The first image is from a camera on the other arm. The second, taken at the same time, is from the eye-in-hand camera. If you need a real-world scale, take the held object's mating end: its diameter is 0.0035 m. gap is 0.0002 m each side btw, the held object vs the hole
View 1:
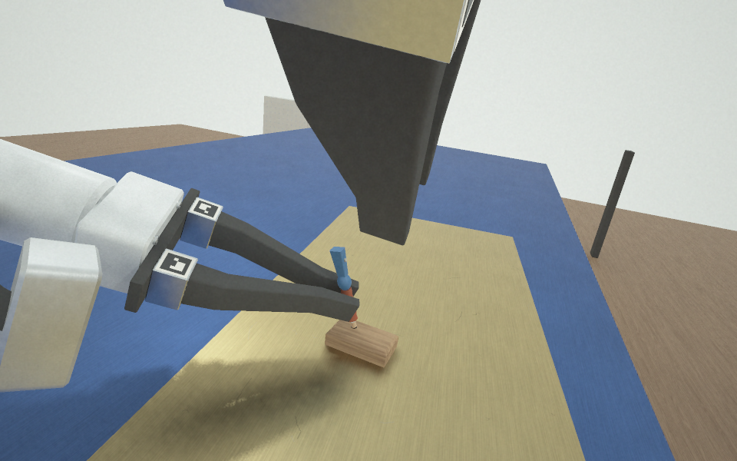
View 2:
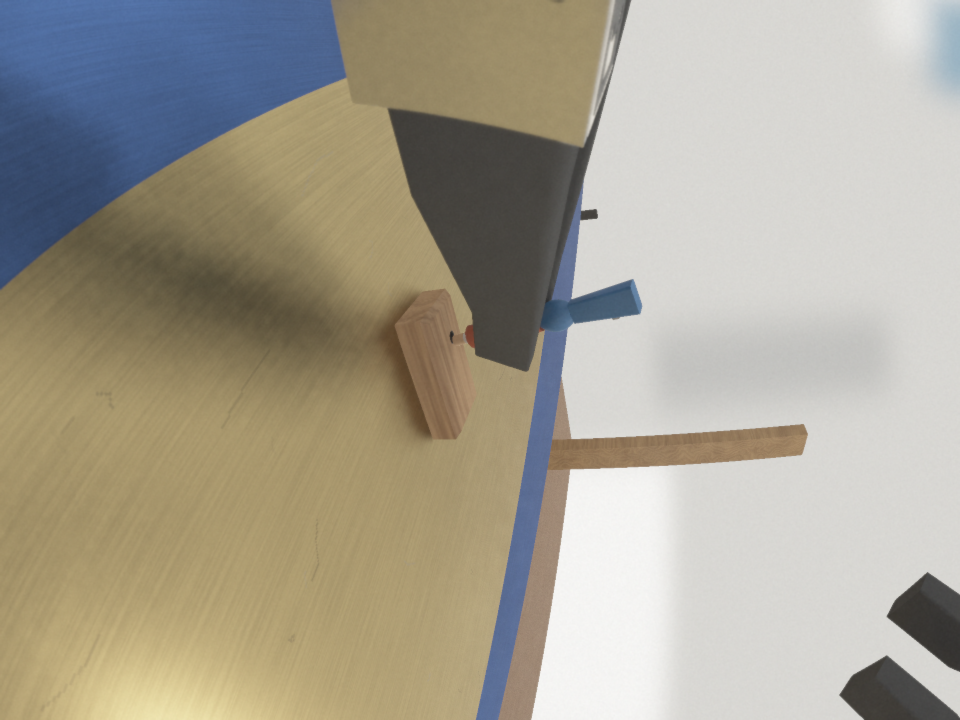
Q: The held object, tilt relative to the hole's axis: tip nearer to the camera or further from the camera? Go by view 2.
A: further
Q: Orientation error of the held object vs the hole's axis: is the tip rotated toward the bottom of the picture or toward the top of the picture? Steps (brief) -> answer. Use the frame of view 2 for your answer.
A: Tip at (455, 340)
50 mm back along its center line: (605, 303)
If it were straight, that would be at (616, 327)
The difference has a component of 23.4 px toward the top of the picture
At about 3.6 px/mm, that's 23.4 / 3.6 = 6.5 mm
Its rear end leans asin(6.5 / 50) = 7° that way, so its tip points toward the bottom of the picture
Final answer: down
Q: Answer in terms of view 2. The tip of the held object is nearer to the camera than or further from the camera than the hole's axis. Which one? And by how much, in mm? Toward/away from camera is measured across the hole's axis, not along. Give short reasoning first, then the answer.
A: View 2: tip at (455, 340), hole at (452, 337)
View 1: tip at (354, 326), hole at (353, 326)
Let g be the gap along the axis, d the offset away from view 2's camera, and s the offset downward in view 2
s ≈ 1.2 mm
In view 2 it looks 1.0 mm out along the axis: 0.93 g + 0.36 d = 1.0
In view 1 it looks 0.1 mm across the axis (right is positive): 0.74 d + 0.67 s = 0.1
Solving: g = 1.4 mm, d = -1.0 mm
Final answer: 1.0 mm nearer
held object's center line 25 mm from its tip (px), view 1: (347, 295)
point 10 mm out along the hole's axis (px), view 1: (355, 314)
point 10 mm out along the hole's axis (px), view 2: (482, 334)
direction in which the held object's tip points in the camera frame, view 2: [-0.82, 0.17, 0.55]
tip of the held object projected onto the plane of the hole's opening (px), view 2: (451, 340)
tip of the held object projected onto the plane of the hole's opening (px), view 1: (353, 328)
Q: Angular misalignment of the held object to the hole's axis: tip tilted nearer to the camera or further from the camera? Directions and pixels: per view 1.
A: further
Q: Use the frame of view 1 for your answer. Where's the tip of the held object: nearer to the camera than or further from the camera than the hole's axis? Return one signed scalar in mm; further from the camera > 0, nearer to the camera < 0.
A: -1.5
